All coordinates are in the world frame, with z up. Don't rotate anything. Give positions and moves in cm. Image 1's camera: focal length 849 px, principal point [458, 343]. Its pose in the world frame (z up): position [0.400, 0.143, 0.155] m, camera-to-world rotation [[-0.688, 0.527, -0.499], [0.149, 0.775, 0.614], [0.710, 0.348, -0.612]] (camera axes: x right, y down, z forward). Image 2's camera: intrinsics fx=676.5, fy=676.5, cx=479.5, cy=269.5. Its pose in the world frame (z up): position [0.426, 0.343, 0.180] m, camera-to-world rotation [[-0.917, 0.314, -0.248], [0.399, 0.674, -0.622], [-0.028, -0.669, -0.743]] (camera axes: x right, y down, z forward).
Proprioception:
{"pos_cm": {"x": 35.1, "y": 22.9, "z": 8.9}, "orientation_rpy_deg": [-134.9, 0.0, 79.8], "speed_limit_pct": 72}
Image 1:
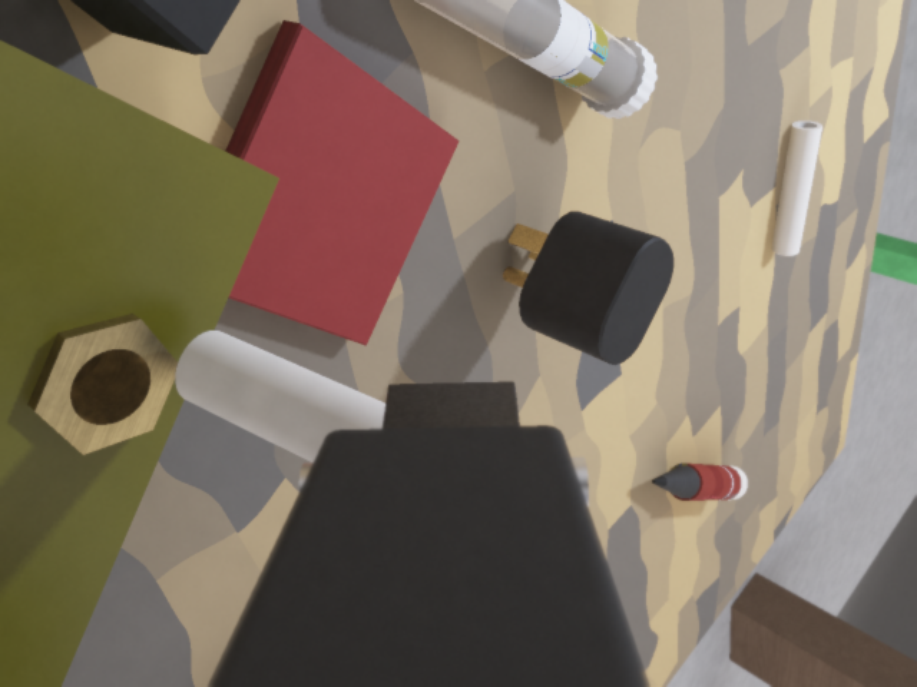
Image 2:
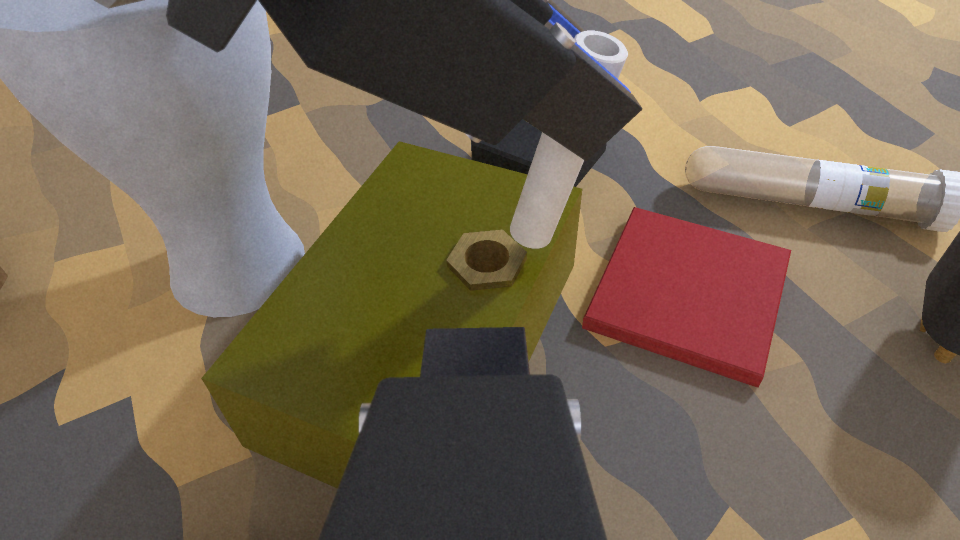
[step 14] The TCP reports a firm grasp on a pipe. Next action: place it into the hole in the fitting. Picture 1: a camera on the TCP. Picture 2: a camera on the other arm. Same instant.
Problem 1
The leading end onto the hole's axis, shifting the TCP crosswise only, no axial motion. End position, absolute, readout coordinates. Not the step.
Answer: {"x": 36.4, "y": 22.7, "z": 8.9}

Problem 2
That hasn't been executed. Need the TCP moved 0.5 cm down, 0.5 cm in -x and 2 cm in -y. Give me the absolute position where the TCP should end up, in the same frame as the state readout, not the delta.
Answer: {"x": 34.6, "y": 20.9, "z": 8.4}

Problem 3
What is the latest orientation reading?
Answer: [-134.9, 0.0, 79.8]
